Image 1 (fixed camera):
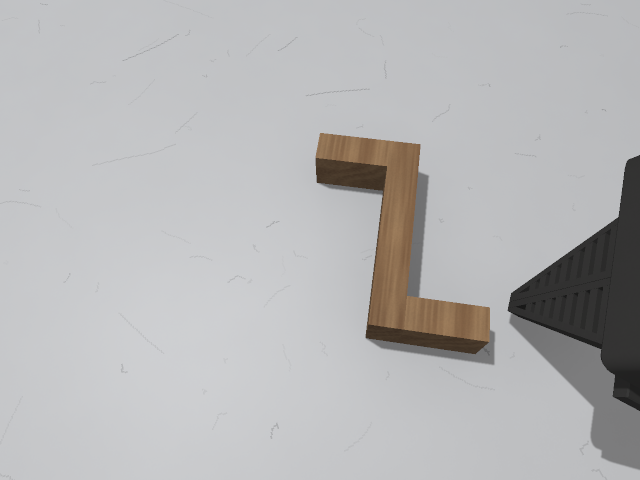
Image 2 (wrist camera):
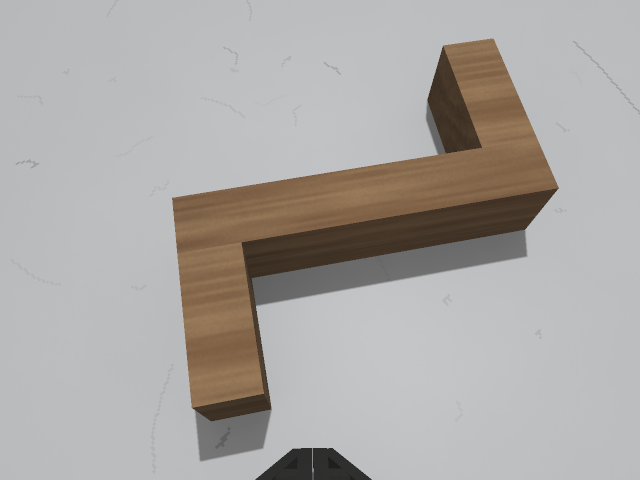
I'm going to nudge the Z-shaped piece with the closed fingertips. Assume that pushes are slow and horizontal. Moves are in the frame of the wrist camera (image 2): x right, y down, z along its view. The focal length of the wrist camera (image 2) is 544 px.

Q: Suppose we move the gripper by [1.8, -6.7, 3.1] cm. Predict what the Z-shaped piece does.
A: It slides along with almost no turn.

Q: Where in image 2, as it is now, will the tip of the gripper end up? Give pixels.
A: [374, 198]
